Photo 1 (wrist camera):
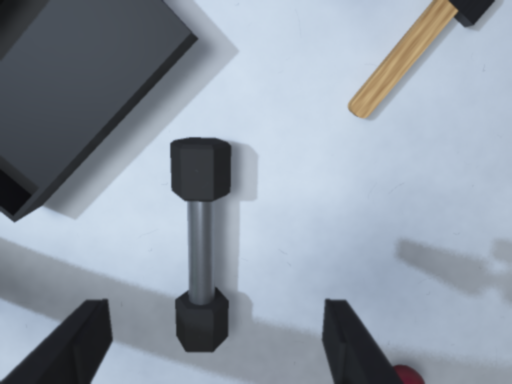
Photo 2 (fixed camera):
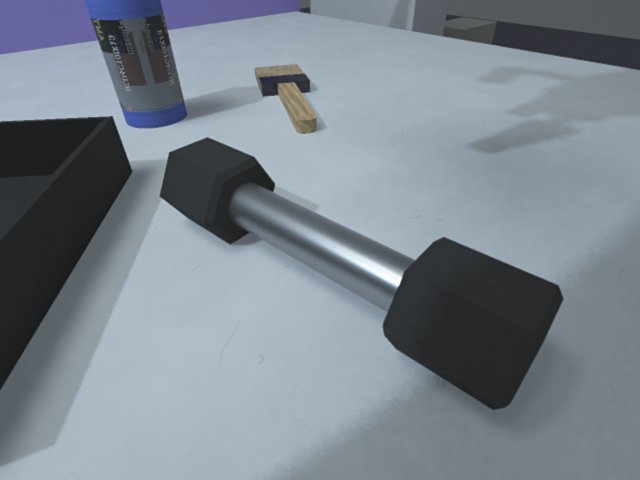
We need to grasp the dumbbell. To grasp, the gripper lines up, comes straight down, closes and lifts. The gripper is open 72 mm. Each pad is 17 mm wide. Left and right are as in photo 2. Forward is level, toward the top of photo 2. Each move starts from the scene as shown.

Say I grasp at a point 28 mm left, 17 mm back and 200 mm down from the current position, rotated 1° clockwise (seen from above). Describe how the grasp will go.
It swings in the fingers, since they grip too far from its center of mass.

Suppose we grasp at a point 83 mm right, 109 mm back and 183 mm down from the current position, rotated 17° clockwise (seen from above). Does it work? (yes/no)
no

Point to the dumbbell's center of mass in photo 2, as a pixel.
(316, 241)
